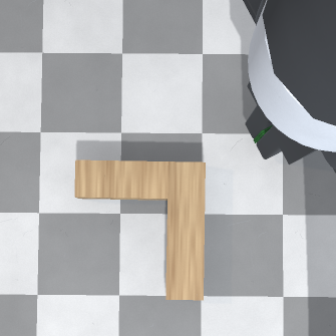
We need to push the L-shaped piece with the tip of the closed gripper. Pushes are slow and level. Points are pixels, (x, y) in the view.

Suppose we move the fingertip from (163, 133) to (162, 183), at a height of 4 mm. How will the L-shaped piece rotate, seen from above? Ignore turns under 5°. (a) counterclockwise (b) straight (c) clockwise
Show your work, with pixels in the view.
In the view, it goes mostly down.
The center of mass is at (160, 210).
The push's line passes through the center of mass.
Pushing down, through the center of mass, slides it with almost no turn.
Answer: b
